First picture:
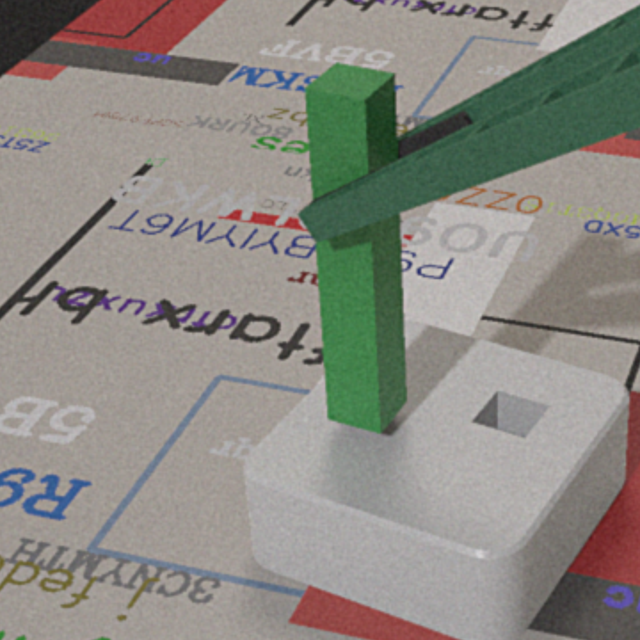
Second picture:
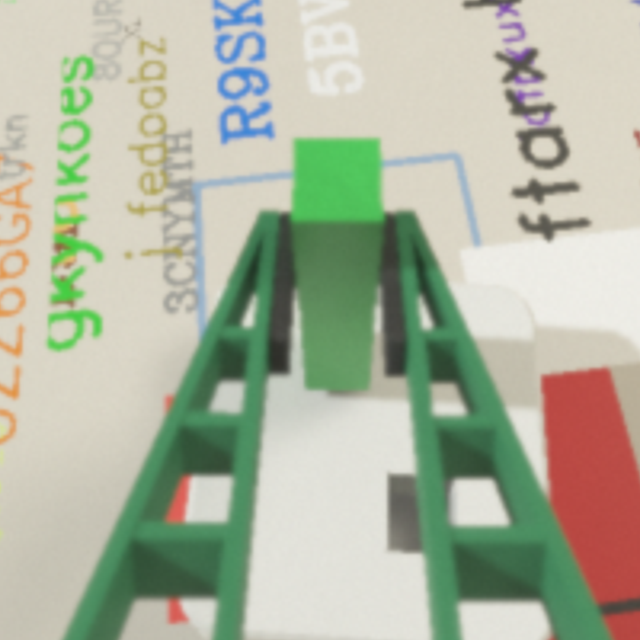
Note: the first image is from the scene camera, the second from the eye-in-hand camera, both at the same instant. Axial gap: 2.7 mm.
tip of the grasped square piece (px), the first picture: (367, 410)
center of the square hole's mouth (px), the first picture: (511, 413)
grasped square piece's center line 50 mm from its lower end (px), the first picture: (352, 127)
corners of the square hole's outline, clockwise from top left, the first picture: (497, 390), (550, 405), (525, 438), (471, 421)
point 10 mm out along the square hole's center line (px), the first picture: (511, 362)
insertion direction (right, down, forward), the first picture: [0.00, 0.84, 0.54]
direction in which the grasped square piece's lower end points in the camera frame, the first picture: [0.00, 0.84, 0.54]
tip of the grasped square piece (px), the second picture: (337, 356)
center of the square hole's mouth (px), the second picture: (422, 513)
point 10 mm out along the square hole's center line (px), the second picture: (427, 497)
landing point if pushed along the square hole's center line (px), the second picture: (337, 362)
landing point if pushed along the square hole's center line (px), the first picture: (368, 423)
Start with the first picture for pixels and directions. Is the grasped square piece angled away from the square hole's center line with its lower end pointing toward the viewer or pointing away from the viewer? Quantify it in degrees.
0 degrees
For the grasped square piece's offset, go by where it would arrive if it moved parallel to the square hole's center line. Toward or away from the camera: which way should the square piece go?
Away from the camera
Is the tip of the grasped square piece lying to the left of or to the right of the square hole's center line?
left
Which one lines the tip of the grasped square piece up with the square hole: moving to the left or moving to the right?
right
